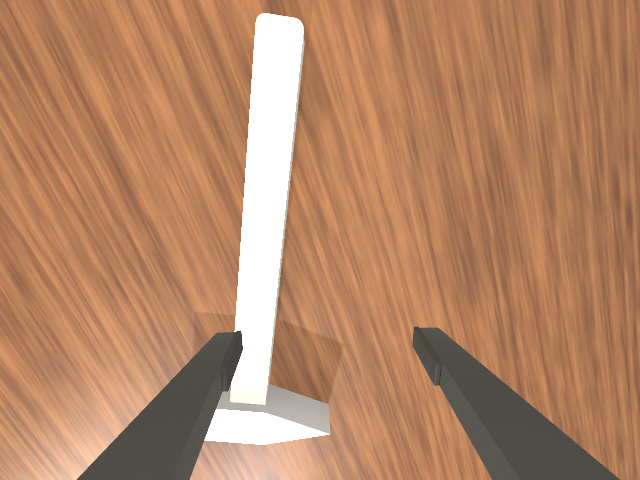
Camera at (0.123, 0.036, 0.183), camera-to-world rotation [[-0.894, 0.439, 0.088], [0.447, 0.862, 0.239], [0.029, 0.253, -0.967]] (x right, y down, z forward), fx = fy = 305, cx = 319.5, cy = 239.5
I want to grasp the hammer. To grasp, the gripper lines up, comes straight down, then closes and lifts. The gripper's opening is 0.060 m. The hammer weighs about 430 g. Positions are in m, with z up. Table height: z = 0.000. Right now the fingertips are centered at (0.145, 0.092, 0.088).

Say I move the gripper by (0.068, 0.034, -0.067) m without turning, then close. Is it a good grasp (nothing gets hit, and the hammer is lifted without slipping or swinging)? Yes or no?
No
